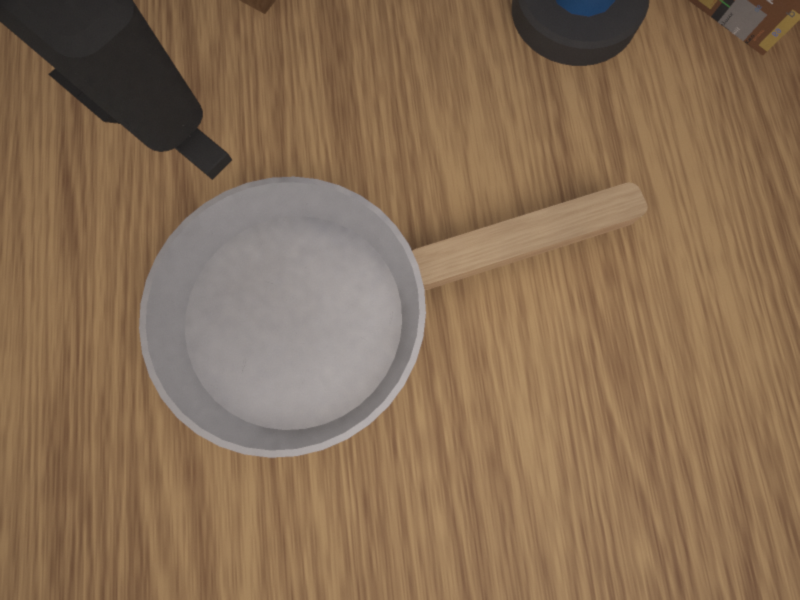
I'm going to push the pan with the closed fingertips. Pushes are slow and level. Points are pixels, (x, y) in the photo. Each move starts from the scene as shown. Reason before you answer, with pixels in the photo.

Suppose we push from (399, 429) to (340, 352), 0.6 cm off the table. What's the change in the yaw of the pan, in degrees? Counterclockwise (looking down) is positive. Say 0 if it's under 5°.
Center of mass: (310, 310)
Looking along the push, its line passes 0.1 cm left of the center of mass.
That leaves almost no lever to turn it.
Answer: 0

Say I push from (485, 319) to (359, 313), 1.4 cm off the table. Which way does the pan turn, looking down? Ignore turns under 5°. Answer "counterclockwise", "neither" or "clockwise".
Center of mass: (310, 310)
Looking along the push, its line passes 0.1 cm left of the center of mass.
That leaves almost no lever to turn it.
Answer: neither

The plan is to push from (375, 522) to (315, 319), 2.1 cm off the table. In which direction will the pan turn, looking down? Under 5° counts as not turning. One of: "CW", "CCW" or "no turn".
Center of mass: (310, 310)
Looking along the push, its line passes 0.2 cm right of the center of mass.
That leaves almost no lever to turn it.
Answer: no turn

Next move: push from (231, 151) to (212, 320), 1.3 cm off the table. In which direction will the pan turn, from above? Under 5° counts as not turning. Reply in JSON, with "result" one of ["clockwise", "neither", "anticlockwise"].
Center of mass: (310, 310)
Looking along the push, its line passes 5.7 cm right of the center of mass.
Pushing on the right turns it counterclockwise.
Answer: {"result": "anticlockwise"}

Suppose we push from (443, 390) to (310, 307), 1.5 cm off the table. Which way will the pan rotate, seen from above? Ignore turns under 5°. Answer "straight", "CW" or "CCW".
Center of mass: (310, 310)
Looking along the push, its line passes 0.1 cm right of the center of mass.
That leaves almost no lever to turn it.
Answer: straight

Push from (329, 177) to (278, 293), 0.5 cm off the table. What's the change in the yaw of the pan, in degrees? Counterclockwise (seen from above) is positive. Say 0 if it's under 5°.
Center of mass: (310, 310)
Looking along the push, its line passes 2.4 cm right of the center of mass.
Pushing on the right turns it counterclockwise.
Answer: 17
